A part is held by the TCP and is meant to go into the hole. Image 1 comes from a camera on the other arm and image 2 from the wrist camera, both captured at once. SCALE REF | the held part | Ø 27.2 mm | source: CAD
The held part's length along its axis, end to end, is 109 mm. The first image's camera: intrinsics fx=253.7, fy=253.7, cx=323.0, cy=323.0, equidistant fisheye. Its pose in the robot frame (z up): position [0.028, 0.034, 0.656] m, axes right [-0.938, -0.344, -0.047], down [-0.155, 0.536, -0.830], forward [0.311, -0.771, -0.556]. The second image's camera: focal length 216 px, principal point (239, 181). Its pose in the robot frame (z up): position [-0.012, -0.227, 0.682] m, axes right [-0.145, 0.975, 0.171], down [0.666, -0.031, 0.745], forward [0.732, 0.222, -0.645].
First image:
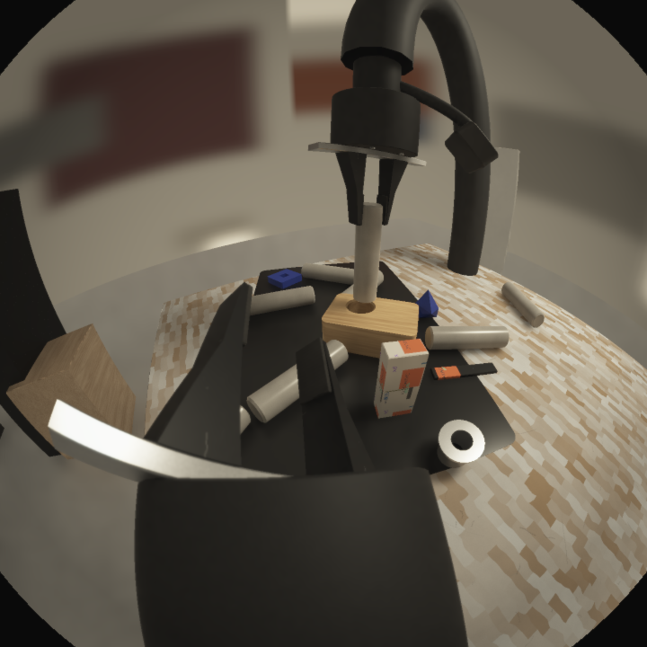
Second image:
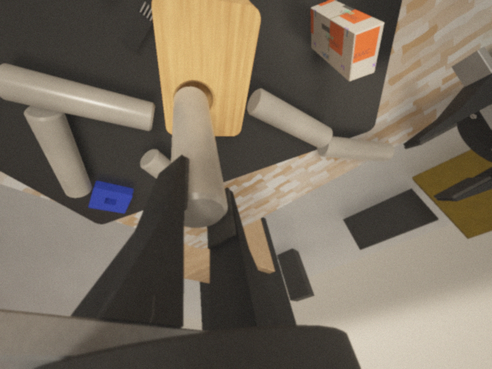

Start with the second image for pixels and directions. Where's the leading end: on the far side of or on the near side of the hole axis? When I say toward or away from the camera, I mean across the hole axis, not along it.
near side
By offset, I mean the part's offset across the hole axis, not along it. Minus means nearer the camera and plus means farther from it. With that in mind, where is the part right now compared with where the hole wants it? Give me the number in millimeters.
-4 mm
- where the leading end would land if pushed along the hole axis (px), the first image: (364, 304)
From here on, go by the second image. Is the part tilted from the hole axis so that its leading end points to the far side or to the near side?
far side
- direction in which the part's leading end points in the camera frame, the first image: [0.02, 0.82, 0.57]
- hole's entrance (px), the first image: (360, 305)
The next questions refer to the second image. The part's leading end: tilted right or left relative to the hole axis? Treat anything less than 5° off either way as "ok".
ok
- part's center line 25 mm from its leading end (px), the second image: (192, 119)
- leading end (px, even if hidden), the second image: (191, 102)
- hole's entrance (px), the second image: (194, 101)
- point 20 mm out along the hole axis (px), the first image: (361, 290)
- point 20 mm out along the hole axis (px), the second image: (195, 114)
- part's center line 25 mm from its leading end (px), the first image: (365, 278)
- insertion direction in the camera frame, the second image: [-0.17, -0.75, 0.64]
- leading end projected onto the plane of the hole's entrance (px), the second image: (190, 97)
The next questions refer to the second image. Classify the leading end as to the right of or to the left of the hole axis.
left
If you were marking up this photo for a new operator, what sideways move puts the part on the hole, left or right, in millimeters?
Right, 3 mm
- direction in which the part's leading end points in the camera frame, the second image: [-0.18, -0.72, 0.67]
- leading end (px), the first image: (364, 298)
